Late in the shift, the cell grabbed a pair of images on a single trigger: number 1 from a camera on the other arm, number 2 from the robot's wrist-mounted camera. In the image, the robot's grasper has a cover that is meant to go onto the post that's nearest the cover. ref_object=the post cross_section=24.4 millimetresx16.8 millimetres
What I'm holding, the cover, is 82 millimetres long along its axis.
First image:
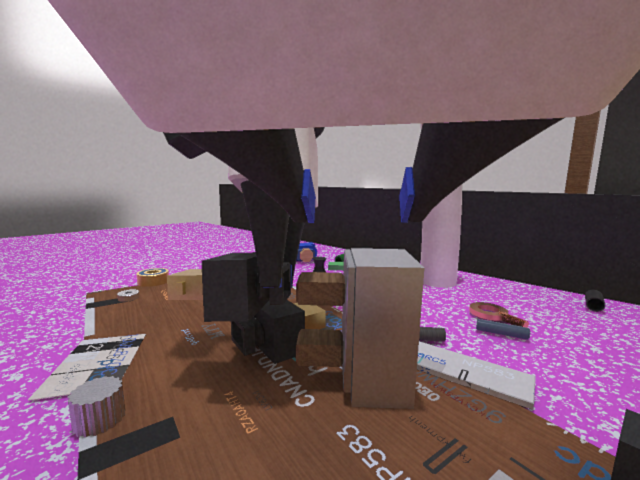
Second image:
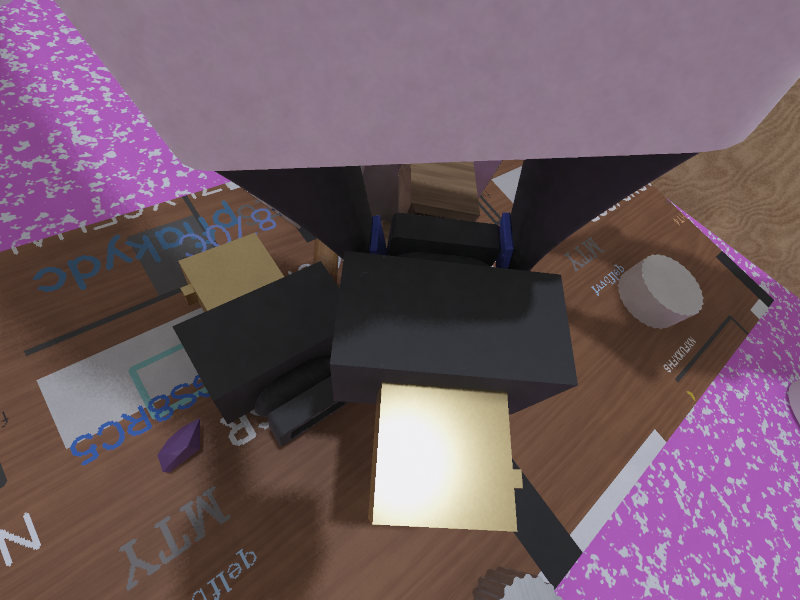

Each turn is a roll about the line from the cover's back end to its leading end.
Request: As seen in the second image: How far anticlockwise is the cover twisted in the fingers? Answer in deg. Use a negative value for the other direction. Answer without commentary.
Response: -13
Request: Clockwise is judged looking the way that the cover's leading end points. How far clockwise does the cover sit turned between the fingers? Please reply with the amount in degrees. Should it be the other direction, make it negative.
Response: 13
